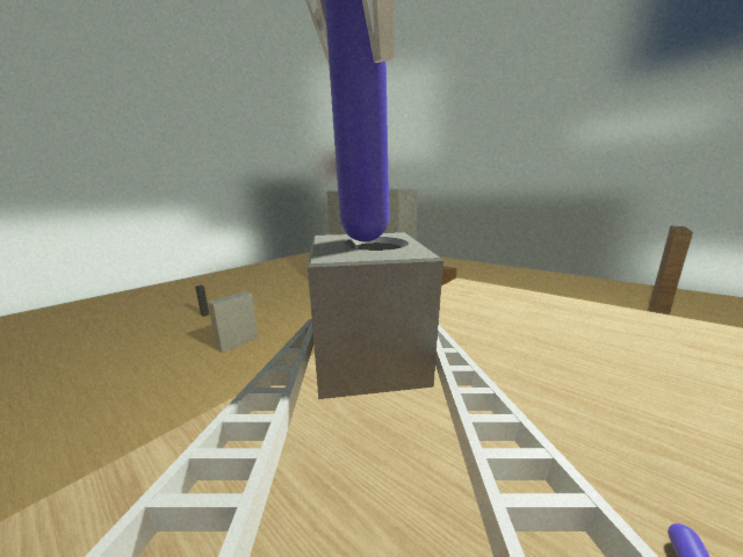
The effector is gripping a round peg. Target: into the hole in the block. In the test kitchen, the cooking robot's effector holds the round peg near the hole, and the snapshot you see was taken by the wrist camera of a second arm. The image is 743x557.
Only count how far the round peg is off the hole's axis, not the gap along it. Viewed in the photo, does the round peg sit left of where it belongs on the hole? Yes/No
Yes

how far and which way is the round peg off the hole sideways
3.8 mm left

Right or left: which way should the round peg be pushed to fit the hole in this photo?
It should be pushed to the right.

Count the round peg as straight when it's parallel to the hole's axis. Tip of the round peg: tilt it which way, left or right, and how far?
1.8° to the left

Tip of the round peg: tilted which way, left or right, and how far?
1.8° to the right
